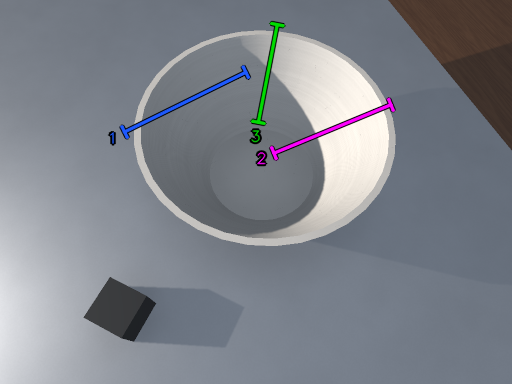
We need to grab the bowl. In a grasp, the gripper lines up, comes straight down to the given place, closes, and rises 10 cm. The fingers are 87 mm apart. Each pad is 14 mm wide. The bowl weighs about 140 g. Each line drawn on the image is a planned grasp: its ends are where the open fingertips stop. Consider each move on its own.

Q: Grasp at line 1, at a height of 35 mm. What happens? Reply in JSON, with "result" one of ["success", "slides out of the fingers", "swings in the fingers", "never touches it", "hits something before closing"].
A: {"result": "hits something before closing"}

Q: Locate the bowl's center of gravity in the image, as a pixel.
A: (262, 154)

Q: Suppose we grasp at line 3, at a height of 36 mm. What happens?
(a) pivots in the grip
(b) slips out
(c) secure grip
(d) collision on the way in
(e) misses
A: a
